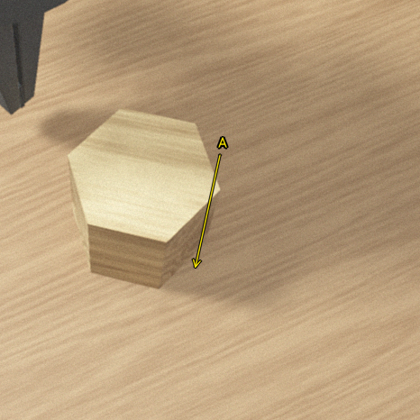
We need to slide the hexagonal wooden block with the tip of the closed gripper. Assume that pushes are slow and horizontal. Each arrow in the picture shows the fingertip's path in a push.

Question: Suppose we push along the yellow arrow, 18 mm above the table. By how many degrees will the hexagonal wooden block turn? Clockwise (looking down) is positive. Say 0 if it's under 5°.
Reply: 26
